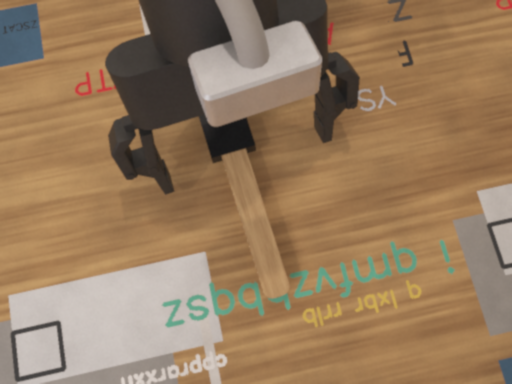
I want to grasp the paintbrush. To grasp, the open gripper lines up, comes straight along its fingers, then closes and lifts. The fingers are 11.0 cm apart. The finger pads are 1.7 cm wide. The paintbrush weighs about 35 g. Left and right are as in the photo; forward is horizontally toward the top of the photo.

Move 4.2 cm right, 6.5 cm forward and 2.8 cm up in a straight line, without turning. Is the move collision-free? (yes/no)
yes
